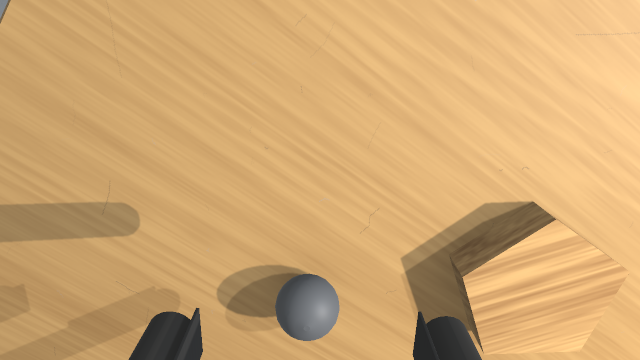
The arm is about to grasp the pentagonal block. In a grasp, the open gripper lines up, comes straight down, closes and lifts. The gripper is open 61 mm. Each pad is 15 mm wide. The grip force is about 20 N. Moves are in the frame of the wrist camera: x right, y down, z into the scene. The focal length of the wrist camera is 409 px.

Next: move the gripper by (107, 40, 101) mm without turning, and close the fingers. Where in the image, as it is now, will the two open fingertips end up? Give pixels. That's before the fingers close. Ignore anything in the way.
(458, 336) and (571, 338)

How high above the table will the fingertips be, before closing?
8 mm

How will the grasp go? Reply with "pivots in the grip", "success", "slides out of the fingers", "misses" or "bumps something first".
success
